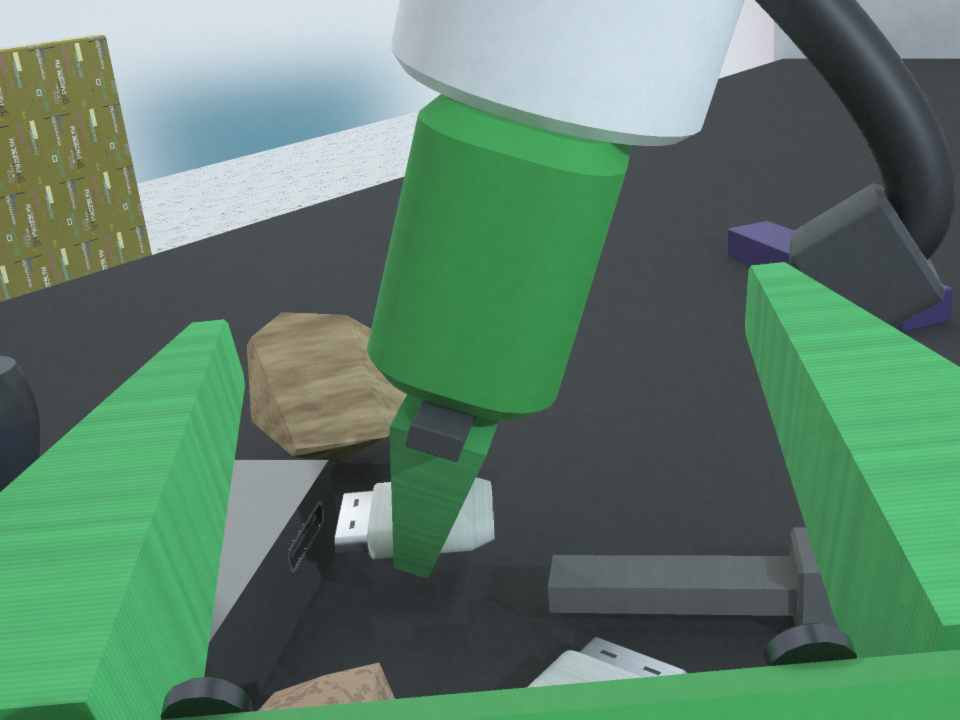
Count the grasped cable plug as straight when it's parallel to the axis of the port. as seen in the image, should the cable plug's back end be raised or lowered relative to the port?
it should be lowered.
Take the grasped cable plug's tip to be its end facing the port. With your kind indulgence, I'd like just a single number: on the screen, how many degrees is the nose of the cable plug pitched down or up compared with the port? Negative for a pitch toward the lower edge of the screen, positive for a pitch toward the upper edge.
-6°
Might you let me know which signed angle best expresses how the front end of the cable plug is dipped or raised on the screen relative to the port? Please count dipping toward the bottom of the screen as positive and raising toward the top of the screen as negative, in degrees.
+6°
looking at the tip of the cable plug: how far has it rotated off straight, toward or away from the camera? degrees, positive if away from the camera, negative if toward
-9°
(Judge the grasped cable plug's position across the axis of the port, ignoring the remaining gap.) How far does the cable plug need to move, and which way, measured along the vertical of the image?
3.4 mm toward the bottom
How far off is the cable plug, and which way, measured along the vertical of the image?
3.4 mm toward the top
